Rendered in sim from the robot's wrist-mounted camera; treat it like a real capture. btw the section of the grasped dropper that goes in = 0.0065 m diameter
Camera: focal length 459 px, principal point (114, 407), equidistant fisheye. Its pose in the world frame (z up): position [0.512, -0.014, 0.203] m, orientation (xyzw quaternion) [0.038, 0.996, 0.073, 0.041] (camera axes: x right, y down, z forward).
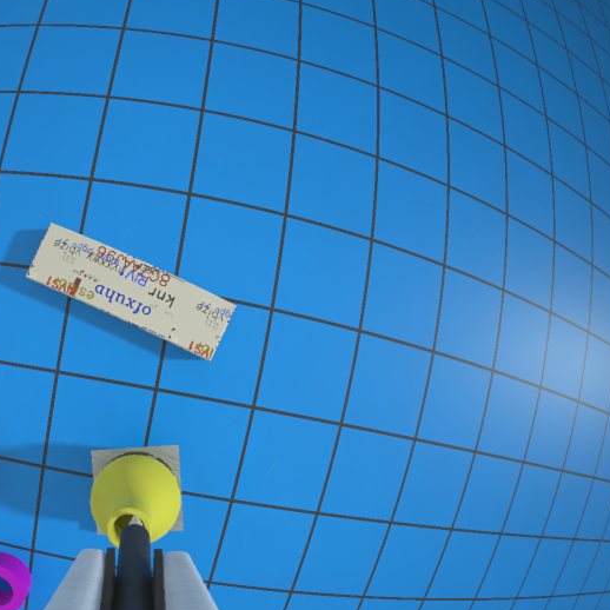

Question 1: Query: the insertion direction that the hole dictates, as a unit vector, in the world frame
[0.00, 0.16, -0.99]

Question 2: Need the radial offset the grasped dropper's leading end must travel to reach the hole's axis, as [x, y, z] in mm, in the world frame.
[2.5, 4.5, 0.7]

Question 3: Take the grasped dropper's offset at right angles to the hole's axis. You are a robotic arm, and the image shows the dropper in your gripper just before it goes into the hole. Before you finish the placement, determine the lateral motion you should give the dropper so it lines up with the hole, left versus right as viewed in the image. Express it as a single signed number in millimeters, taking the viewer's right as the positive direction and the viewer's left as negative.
-2 mm

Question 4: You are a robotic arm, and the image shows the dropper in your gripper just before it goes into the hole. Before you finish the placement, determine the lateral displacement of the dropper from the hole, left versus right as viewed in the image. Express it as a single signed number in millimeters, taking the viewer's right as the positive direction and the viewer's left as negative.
+2 mm

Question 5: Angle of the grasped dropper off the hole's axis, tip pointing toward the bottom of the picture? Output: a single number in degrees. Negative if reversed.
-8

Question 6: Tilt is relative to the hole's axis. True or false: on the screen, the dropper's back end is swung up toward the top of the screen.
False

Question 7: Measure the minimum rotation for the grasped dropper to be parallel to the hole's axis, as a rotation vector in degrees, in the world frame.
[8, 1, 0]

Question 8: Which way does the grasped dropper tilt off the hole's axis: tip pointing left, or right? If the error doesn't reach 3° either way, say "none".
none

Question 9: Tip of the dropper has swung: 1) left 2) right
1

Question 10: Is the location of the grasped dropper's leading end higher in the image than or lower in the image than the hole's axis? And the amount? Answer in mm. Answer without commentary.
Higher, 5 mm

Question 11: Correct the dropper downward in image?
Yes

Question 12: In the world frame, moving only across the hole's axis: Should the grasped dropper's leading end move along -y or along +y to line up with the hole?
+y
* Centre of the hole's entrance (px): (128, 530)
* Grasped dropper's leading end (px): (135, 516)
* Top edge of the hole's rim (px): (128, 513)
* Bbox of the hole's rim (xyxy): [112, 513, 145, 545]
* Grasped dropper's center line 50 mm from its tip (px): (132, 602)
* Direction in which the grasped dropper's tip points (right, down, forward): [0.05, -0.12, 0.99]
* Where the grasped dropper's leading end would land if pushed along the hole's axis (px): (135, 515)
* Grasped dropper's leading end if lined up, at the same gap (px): (128, 531)
